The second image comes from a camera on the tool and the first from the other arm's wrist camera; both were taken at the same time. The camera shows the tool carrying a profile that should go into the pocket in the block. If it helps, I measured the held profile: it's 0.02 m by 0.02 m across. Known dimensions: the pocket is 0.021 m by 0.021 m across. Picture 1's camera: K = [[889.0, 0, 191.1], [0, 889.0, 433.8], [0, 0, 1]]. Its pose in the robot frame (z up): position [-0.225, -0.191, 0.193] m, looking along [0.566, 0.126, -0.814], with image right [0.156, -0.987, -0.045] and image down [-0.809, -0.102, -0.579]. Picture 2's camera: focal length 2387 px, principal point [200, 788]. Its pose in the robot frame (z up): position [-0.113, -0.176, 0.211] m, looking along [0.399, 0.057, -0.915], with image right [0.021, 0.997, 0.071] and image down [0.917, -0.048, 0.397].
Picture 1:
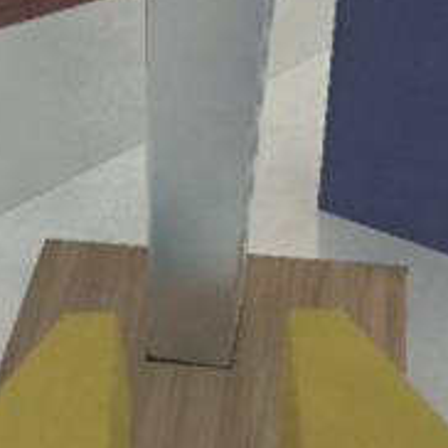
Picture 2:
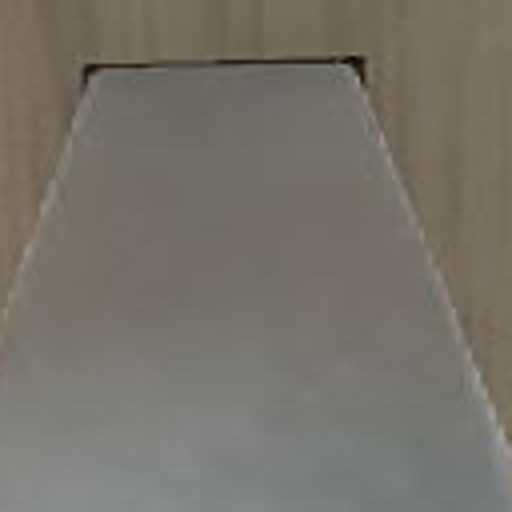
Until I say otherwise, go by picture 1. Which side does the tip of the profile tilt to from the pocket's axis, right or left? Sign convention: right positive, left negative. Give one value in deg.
-4
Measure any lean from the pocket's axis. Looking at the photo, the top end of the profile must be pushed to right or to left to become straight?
left
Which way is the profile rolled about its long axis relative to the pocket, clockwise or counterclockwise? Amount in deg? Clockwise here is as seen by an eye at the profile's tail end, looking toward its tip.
0°
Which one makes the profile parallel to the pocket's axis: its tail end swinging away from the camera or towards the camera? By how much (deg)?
away, 1°
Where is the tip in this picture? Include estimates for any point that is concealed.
[195, 330]
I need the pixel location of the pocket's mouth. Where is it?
[194, 332]
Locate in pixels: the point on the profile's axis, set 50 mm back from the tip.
[204, 162]
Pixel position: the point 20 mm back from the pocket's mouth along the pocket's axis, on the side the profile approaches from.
[191, 273]
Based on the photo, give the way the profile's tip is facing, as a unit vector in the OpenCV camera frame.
[-0.03, 0.57, 0.82]
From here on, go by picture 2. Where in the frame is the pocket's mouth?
[226, 205]
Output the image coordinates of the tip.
[225, 204]
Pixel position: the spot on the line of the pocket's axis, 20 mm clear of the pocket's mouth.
[250, 257]
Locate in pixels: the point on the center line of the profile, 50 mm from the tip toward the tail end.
[227, 367]
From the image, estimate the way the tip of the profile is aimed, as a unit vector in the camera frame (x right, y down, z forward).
[0.01, -0.41, 0.91]
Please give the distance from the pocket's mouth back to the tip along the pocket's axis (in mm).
1 mm
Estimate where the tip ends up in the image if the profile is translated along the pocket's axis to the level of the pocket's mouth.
[224, 201]
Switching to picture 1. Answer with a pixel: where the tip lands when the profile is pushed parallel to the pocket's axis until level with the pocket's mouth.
[195, 333]
